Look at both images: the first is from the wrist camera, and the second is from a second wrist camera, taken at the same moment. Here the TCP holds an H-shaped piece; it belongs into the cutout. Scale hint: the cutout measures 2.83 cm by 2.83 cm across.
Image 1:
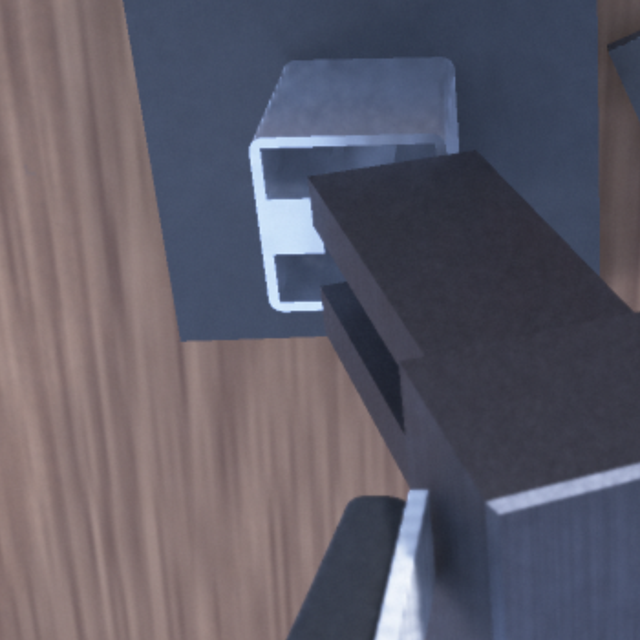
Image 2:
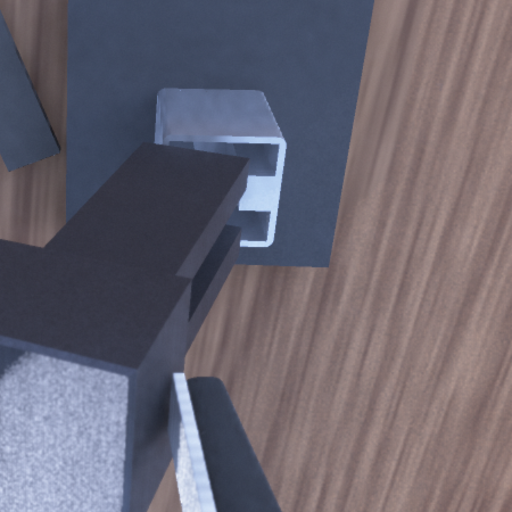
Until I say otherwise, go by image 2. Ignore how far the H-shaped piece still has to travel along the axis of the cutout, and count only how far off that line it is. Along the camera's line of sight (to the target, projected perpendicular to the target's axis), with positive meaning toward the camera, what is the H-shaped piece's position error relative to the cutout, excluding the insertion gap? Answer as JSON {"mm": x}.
{"mm": 2.5}
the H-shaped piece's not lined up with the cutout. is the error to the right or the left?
to the left
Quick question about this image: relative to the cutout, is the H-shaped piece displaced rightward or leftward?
It's displaced leftward.
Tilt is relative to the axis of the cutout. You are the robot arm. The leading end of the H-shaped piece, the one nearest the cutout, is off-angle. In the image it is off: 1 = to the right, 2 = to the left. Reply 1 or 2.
1
